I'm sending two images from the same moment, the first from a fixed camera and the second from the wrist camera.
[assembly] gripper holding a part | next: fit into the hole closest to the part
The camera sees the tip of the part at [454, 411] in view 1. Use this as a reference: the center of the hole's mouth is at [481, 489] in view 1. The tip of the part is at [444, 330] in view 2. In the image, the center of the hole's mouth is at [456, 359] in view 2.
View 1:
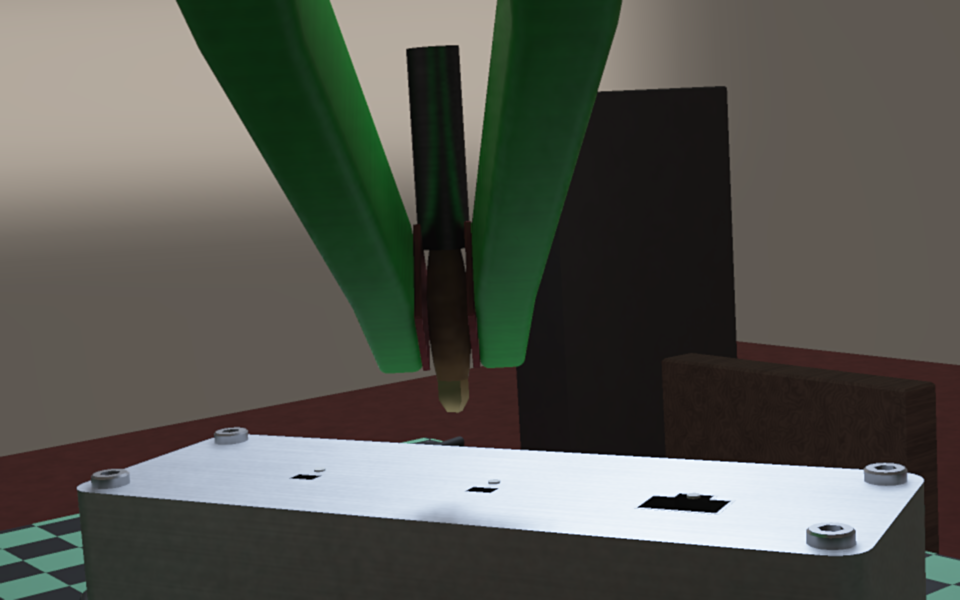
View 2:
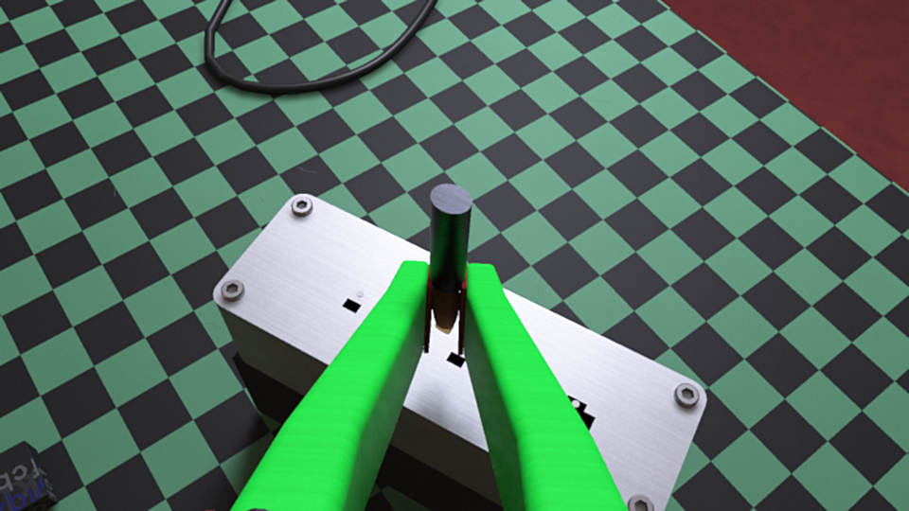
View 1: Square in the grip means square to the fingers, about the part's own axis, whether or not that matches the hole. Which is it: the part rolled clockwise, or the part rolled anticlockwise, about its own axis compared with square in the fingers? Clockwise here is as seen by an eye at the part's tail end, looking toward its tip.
Clockwise

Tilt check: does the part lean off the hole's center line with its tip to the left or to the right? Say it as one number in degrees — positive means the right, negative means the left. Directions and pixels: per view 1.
0

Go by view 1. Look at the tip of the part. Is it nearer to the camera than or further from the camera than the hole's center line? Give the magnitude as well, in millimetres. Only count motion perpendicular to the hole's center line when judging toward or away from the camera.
Further, 2 mm

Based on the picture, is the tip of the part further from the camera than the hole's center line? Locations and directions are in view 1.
Yes

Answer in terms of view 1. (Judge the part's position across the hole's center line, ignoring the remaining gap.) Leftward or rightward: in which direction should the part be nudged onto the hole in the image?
Rightward

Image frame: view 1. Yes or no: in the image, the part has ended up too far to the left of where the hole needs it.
Yes
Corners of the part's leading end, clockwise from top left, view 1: [447, 411], [451, 410], [462, 410], [458, 412]
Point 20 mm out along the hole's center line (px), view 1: [474, 364]
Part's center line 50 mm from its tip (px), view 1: [435, 92]
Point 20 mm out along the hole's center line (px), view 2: [459, 325]
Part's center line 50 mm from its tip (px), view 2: [450, 219]
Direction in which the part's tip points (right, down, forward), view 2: [-0.03, 0.54, 0.84]
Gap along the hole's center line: 12 mm
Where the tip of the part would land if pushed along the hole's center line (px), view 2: [443, 351]
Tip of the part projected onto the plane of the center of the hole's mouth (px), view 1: [459, 487]

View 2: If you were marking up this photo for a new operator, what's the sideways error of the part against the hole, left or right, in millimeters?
Left, 4 mm
